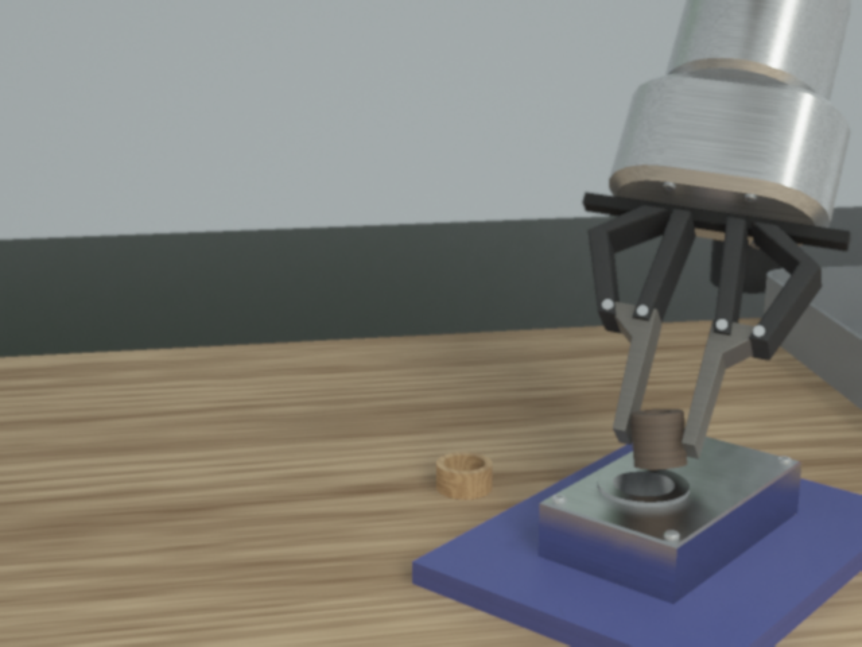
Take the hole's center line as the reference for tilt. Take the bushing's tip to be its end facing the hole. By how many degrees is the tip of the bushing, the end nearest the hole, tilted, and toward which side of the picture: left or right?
6.7° to the right
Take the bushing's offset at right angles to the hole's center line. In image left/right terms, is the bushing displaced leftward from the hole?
No
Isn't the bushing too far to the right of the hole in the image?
Yes
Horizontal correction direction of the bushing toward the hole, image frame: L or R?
L
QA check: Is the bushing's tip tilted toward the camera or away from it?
The tip is tilted 14.0° toward the camera.
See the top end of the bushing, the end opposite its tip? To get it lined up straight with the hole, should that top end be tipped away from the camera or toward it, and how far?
Toward the camera, 14.0 degrees.
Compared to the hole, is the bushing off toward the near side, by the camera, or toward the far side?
Toward the far side, 9.6 mm.
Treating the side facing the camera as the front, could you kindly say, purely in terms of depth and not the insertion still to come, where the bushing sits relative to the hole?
Behind it
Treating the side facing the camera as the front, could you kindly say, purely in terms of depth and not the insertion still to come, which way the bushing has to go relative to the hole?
Toward the front
